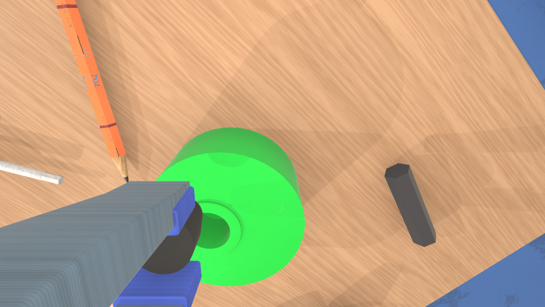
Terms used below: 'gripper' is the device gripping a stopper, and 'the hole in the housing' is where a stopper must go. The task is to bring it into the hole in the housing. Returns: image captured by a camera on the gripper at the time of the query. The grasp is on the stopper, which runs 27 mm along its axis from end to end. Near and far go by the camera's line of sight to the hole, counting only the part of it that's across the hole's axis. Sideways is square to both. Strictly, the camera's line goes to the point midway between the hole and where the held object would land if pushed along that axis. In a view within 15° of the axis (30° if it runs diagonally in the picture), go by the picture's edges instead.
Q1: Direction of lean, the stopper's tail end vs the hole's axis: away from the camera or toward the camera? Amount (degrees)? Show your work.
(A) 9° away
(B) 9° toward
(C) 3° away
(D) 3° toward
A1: Leading end at (183, 214)
20 mm back along its center line: (167, 235)
If it were straight, that would be at (169, 243)
The difference has a component of 6.6 px toward the camera
At about 2.05 px/mm, that's 6.6 / 2.05 = 3.2 mm
Its tail end leans asin(3.2 / 20) = 9° that way, so its leading end points away from the camera
=> B
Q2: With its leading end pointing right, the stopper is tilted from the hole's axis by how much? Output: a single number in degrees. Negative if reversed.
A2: 5
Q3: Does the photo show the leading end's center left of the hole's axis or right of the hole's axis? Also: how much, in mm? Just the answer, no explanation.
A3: Left, 13.8 mm
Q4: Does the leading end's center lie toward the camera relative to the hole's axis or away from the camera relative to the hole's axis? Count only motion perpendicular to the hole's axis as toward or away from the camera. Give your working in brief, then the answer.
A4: Leading end at (183, 214), hole at (208, 231)
Gap along the axis ≈ 13.0 mm
Pushed straight in, it lands at (191, 199)
Its miss has a component of 24.9 px toward the camera
Scale that way ≈ 1.64 px/mm
Offset = 24.9 / 1.64 = 15.2 mm
=> Toward
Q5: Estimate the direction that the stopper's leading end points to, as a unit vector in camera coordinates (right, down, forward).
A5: [0.00, -0.22, 0.98]
